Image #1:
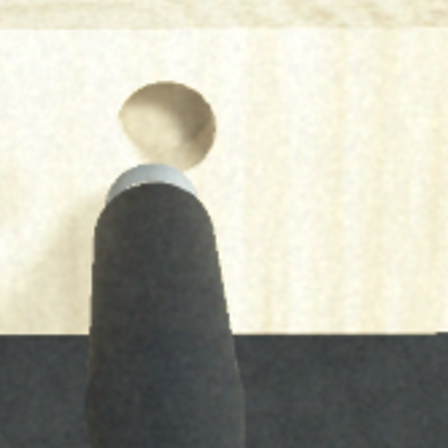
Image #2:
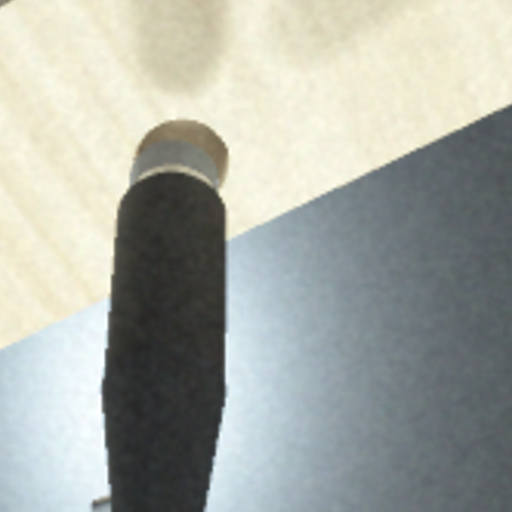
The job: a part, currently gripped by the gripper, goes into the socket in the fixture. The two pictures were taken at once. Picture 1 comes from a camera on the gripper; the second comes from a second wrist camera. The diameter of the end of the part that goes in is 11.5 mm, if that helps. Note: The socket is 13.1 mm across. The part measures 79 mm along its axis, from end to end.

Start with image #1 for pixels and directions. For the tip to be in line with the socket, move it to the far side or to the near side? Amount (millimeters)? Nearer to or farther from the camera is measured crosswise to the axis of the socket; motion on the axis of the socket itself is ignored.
5.0 mm to the near side

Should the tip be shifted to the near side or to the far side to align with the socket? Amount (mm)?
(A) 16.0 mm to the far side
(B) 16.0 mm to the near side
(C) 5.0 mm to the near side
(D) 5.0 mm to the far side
C

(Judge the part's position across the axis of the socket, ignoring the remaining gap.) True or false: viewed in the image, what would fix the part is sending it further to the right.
True

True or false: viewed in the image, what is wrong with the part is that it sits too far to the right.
False

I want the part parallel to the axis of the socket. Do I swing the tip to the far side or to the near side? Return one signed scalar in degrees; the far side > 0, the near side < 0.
-2

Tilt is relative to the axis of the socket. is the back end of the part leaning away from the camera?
no

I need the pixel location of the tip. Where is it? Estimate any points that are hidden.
(152, 204)

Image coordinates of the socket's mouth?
(165, 129)

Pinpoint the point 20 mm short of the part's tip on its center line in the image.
(157, 292)

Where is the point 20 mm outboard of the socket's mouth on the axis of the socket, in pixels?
(164, 205)

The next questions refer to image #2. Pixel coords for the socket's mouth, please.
(182, 164)

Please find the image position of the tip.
(174, 176)

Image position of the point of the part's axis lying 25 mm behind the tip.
(167, 309)

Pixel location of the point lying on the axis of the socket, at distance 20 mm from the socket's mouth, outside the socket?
(181, 254)

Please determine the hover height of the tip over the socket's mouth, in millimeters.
10.7

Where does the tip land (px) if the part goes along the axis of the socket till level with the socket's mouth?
(174, 130)

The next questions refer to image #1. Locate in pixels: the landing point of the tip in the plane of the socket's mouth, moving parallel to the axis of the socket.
(153, 164)
